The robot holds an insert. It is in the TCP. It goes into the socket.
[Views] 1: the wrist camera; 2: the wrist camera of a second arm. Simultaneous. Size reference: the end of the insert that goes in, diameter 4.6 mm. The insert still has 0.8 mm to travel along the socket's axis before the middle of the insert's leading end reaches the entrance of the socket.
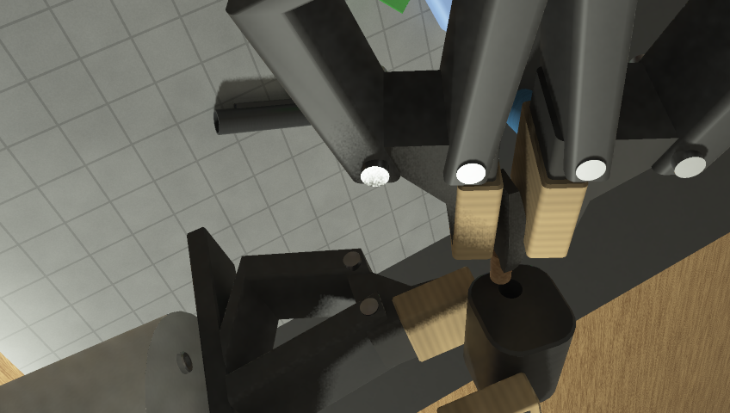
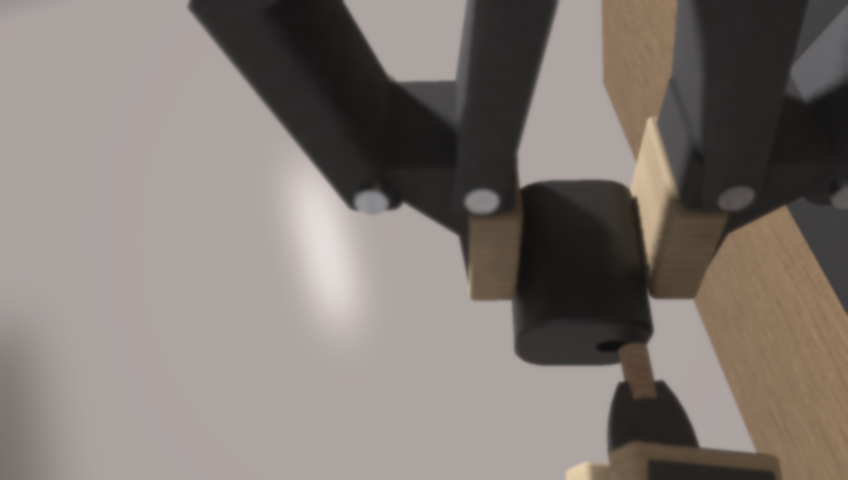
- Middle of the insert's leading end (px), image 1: [500, 276]
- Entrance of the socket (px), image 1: [510, 288]
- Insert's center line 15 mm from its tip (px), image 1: [503, 230]
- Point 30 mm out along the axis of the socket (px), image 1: [526, 192]
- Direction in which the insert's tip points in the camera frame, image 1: [0.12, 0.70, 0.71]
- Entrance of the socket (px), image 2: [611, 346]
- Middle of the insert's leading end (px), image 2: [632, 348]
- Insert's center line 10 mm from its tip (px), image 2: [644, 409]
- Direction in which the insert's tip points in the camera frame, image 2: [-0.03, -0.85, 0.53]
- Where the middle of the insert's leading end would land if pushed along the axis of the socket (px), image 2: [632, 343]
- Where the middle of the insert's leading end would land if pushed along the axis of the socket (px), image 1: [500, 278]
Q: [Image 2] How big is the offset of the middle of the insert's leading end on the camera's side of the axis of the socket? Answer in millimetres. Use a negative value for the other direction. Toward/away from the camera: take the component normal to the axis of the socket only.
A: 0
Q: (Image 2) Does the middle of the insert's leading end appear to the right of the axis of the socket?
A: Yes
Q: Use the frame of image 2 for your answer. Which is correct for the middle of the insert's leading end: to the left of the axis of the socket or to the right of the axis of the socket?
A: Right
